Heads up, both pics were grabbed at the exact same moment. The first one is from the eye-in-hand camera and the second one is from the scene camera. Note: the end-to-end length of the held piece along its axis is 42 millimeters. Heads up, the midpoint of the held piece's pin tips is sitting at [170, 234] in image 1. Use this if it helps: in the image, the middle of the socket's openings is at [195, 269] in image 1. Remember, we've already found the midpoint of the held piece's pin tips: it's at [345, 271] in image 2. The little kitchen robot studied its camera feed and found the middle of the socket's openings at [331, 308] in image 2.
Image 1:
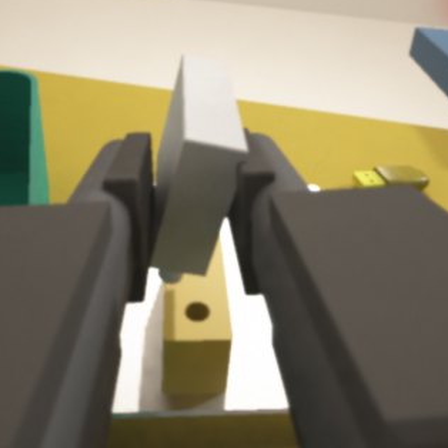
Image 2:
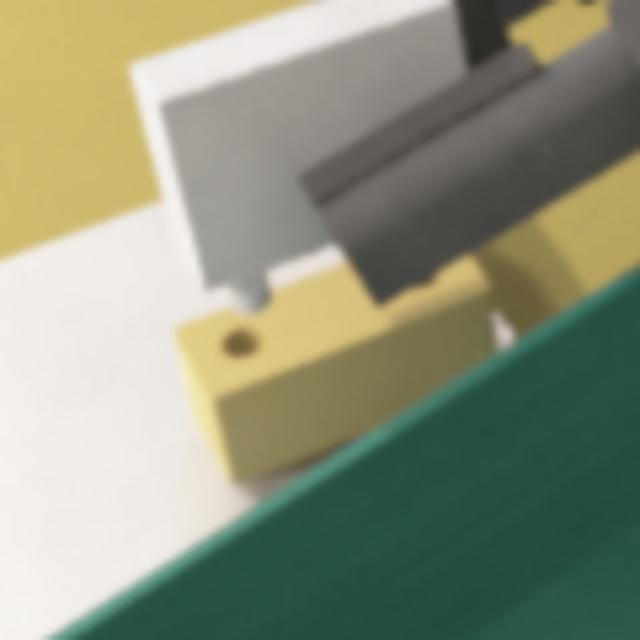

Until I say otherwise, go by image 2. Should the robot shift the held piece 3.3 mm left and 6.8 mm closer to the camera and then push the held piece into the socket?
No. That move goes the wrong way. Swing the held piece's tail end 11° closer to the camera, pivoting on its leading end. Shift the held piece 3.3 mm left and 6.8 mm farther from the camera. Then guide it straight in.
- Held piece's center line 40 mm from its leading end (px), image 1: [207, 102]
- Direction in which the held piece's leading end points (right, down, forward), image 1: [-0.26, 0.86, 0.45]
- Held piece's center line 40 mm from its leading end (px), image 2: [294, 45]
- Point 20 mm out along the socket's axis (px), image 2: [312, 216]
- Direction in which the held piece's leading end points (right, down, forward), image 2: [0.14, 0.78, 0.61]
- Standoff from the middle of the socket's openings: 13.8 mm
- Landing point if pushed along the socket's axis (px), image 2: [357, 334]
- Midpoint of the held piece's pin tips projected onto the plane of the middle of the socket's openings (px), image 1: [168, 273]
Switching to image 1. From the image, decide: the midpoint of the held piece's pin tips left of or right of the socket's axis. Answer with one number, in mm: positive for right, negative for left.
-7.3
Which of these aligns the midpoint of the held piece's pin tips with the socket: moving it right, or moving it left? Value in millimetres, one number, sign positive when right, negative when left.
7.3
